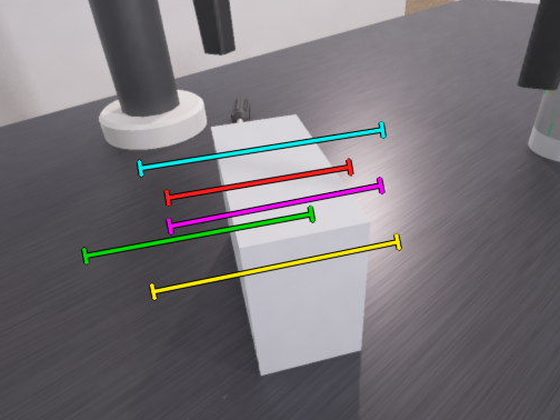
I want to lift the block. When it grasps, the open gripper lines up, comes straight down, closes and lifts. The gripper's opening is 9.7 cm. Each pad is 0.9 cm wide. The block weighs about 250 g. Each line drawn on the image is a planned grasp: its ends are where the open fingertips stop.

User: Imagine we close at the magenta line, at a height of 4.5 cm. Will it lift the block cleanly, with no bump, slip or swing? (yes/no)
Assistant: yes
